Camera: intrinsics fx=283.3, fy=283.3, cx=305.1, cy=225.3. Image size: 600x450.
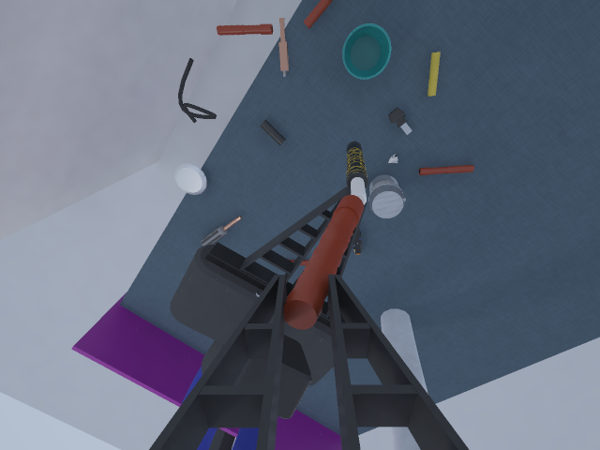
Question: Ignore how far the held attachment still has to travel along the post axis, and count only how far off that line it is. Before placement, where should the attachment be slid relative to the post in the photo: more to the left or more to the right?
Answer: It should be slid more to the right.

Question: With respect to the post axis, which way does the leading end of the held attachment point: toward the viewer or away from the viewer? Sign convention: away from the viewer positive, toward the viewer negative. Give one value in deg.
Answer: 2

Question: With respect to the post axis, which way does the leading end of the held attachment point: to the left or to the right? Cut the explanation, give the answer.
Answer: Right

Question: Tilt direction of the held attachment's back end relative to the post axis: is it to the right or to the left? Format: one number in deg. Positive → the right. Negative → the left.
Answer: -11

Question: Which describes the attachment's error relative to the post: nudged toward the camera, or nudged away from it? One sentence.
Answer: It's nudged toward the camera.

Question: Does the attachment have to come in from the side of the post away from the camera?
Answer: No

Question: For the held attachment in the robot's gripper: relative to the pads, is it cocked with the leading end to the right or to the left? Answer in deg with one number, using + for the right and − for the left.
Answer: 18
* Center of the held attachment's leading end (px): (351, 206)
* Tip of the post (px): (358, 200)
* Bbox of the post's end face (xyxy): [353, 195, 364, 205]
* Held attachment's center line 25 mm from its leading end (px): (342, 225)
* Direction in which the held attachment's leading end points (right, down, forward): [0.32, -0.43, 0.84]
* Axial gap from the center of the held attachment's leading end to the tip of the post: 0.0113 m
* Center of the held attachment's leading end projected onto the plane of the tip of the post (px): (351, 198)
